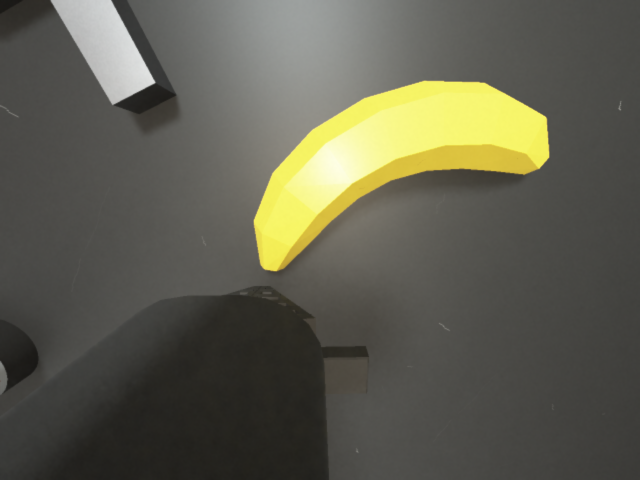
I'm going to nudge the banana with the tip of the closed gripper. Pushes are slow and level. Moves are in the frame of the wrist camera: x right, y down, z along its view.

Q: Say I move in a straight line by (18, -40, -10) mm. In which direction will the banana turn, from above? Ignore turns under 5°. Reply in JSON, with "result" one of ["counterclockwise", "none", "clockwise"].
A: {"result": "clockwise"}
